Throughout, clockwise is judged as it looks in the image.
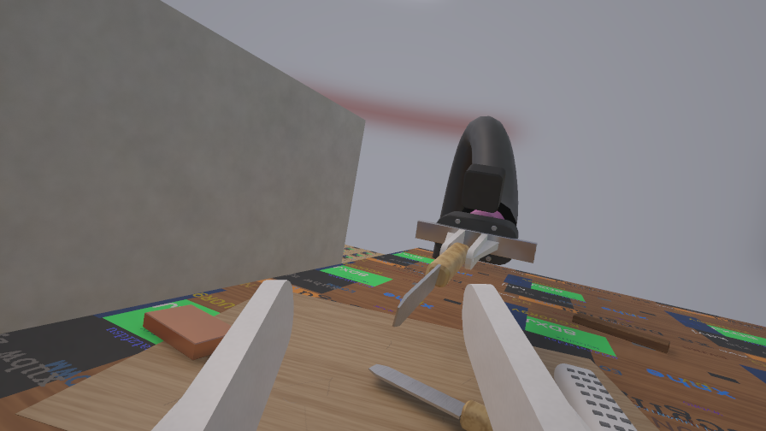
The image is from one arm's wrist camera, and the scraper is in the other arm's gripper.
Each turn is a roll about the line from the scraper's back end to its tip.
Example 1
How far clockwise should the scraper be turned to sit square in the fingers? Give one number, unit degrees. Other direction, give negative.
-8
